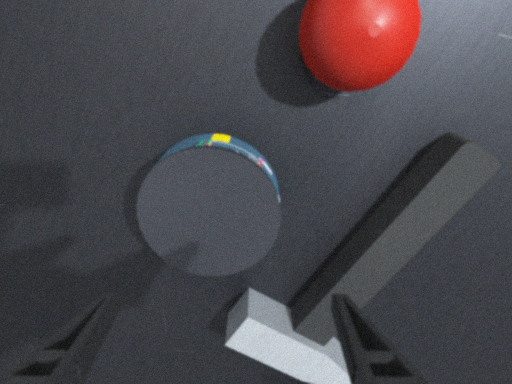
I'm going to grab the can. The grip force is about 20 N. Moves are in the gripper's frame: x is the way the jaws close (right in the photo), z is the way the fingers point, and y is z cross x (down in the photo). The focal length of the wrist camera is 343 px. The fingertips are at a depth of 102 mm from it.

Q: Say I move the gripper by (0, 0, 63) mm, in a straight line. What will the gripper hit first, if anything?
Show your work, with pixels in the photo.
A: Path of the gripper's tip: (225, 301) to (237, 207)
Height above the table: 133 mm to 71 mm
Nothing is in the way.
Answer: Nothing

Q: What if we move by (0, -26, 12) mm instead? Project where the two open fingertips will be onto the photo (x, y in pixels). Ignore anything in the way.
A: (120, 205) and (330, 205)

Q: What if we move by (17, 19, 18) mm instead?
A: (191, 307) and (363, 307)

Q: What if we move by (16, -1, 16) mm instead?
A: (183, 265) and (370, 266)

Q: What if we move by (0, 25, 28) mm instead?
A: (155, 301) and (312, 301)

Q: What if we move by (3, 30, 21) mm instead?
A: (160, 324) and (322, 324)

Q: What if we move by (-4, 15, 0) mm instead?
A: (114, 339) and (313, 339)

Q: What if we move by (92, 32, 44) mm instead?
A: (370, 289) and (511, 289)

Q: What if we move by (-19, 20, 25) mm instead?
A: (103, 296) and (264, 296)
